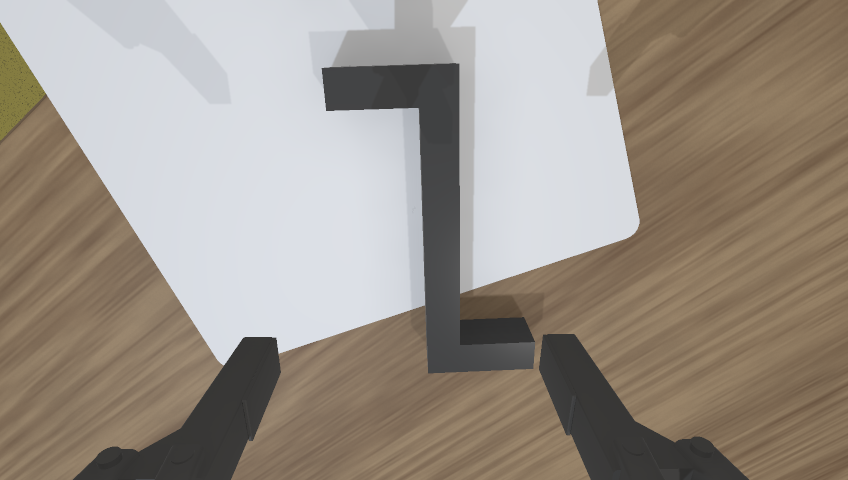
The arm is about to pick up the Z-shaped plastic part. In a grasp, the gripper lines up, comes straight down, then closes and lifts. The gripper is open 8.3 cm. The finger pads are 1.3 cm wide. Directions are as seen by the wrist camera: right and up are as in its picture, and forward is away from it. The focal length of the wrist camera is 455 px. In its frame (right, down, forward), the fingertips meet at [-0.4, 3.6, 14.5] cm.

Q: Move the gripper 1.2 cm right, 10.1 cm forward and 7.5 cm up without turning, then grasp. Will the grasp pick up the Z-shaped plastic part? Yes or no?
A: Yes

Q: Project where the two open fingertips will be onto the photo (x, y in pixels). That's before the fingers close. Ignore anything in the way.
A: [361, 168] and [515, 168]
